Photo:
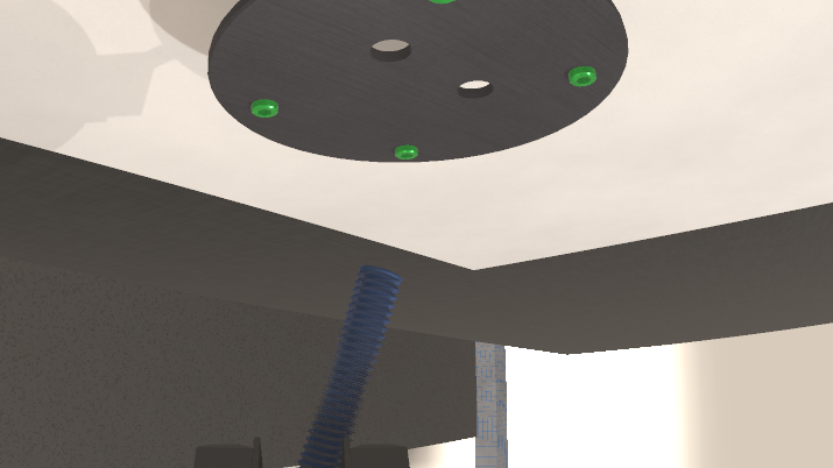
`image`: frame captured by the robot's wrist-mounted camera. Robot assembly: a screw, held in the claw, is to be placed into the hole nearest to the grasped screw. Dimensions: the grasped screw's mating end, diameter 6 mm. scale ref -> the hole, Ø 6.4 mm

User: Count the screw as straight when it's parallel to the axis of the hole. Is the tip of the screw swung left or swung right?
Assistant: It's swung right.
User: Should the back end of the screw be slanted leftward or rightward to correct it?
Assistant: It should be slanted rightward.
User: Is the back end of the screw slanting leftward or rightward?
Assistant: It slants leftward.
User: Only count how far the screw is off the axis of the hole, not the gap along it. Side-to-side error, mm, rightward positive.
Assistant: -3 mm
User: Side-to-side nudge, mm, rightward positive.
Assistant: 3 mm
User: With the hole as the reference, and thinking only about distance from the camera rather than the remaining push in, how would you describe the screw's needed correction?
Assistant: Further from the camera
